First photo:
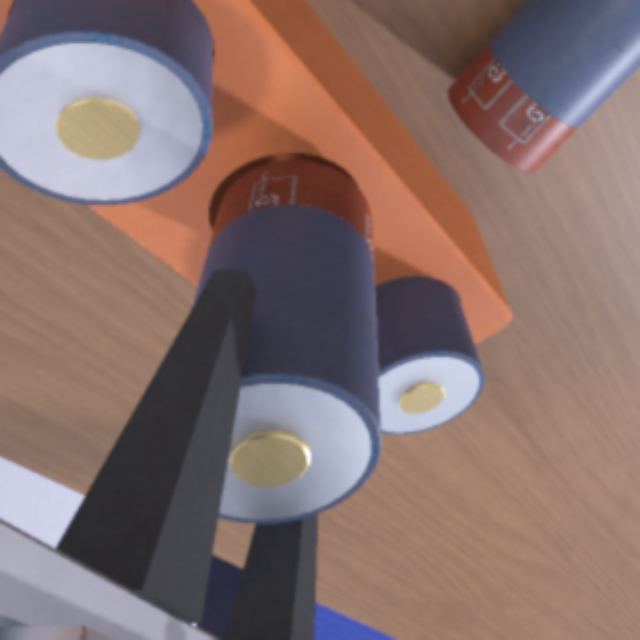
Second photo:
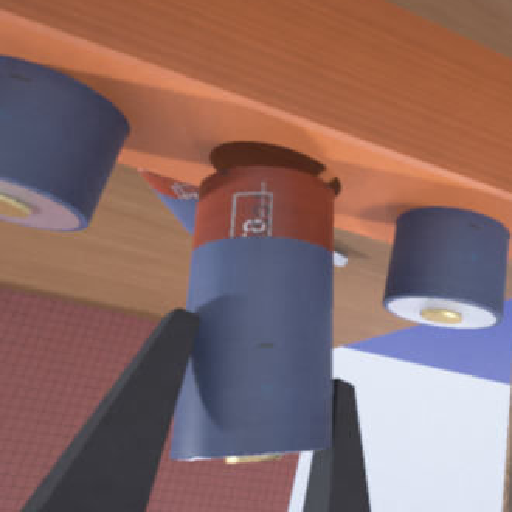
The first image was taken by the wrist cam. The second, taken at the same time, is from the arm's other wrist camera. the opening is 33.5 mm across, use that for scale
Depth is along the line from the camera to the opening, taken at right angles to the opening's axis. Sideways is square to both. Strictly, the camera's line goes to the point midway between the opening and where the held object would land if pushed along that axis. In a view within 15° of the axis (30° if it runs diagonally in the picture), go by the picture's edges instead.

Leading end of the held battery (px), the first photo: (296, 223)
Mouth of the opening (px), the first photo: (287, 211)
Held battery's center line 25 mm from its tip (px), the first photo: (288, 297)
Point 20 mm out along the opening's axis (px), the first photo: (295, 276)
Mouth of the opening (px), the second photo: (276, 175)
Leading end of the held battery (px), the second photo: (268, 192)
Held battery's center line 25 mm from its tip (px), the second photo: (263, 289)
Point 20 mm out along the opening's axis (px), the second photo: (256, 248)
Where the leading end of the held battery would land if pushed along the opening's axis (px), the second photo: (273, 177)
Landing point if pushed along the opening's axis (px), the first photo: (294, 209)
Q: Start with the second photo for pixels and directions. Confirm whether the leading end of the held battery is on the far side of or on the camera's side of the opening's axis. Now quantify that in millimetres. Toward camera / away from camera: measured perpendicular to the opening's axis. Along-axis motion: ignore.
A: 1 mm to the far side
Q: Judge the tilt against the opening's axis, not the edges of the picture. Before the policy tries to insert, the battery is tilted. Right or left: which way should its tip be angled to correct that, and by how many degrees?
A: Right, 11 degrees
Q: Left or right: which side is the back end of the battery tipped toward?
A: Right
